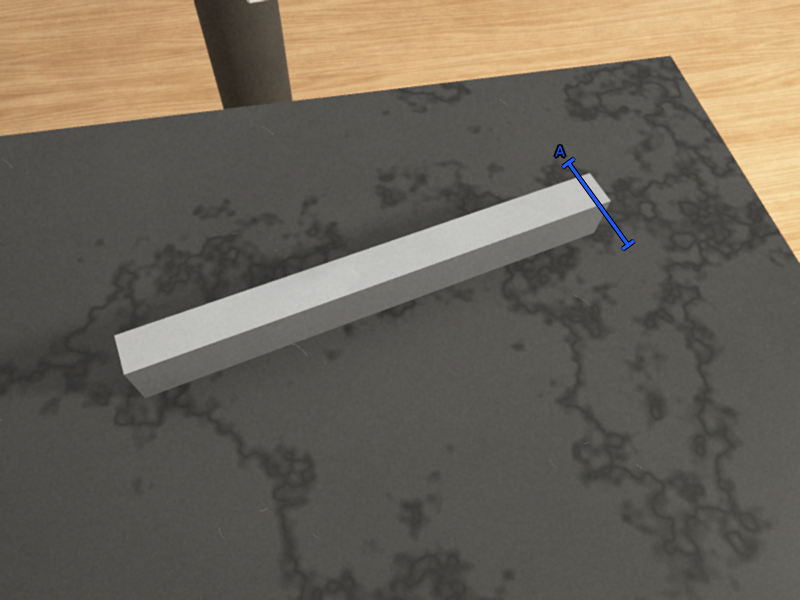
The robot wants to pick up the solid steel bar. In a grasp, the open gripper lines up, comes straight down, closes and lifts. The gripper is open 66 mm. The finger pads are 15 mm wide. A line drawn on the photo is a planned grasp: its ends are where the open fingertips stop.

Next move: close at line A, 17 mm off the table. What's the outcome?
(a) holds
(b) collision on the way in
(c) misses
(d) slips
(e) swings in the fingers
e

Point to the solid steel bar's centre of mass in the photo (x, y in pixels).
[382, 278]
